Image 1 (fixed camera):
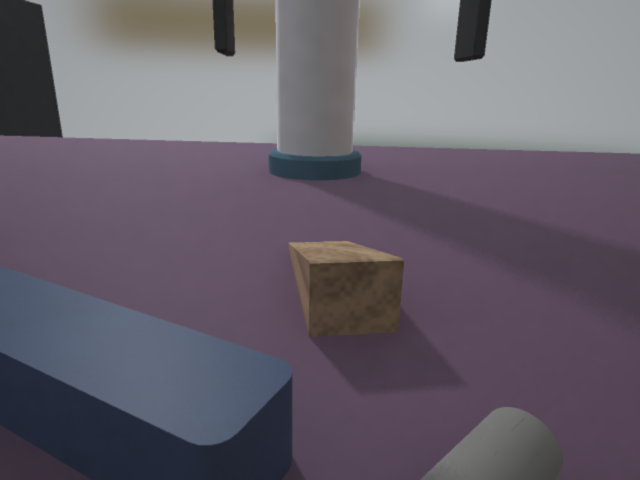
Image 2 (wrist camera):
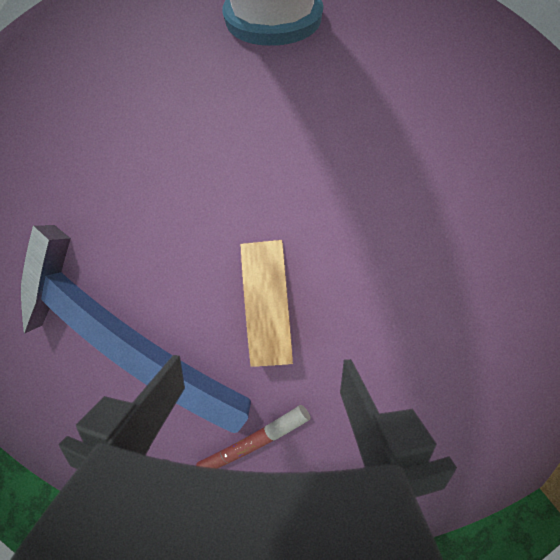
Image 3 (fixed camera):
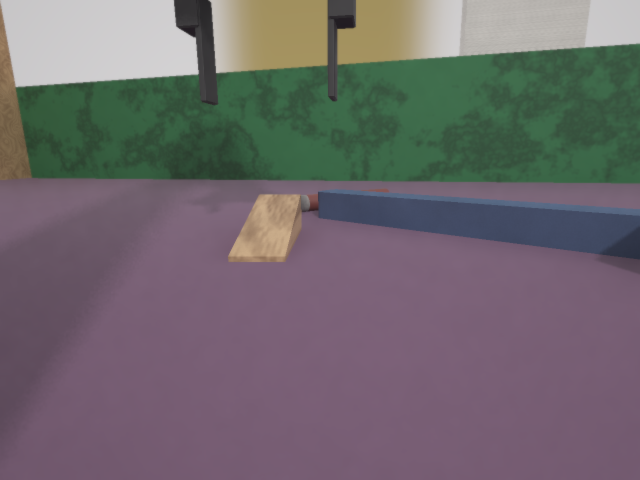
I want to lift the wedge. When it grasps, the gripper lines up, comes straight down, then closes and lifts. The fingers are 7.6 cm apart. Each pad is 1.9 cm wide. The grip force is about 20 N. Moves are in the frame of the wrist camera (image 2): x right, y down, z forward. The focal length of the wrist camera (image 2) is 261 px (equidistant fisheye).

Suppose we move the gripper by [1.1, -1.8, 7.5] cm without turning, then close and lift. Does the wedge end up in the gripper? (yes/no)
yes

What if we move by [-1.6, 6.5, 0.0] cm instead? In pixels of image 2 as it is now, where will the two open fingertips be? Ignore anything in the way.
[171, 467] and [303, 478]

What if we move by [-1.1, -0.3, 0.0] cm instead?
[162, 364] and [318, 371]

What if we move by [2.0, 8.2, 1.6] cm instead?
[237, 477] and [355, 475]

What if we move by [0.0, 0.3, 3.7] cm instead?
[204, 357] and [327, 359]
